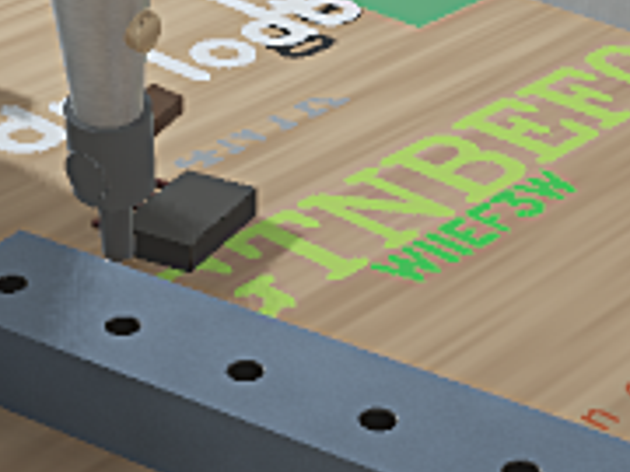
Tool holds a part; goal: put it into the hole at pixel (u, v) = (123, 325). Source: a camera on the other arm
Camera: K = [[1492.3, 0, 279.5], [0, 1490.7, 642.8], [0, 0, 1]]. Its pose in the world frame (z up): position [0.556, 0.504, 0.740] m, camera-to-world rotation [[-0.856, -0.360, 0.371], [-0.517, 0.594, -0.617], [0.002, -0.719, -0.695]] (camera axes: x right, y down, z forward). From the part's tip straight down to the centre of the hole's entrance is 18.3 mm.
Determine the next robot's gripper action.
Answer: Swing the part's top 10° further from the camera, pivoting on its tip. Move the part 9 mm further from the camera. Then push it straight in.

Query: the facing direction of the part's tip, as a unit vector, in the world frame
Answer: [0.12, -0.14, -0.98]

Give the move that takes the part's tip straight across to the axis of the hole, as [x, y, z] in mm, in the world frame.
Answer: [5.5, -6.8, 0.0]

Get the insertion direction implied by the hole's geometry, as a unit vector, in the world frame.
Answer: [0.00, 0.00, -1.00]

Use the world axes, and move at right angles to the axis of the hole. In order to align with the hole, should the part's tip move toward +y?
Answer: no
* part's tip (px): (118, 251)
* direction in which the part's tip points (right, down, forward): [-0.03, 0.58, 0.81]
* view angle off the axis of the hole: 58°
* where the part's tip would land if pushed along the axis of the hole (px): (126, 355)
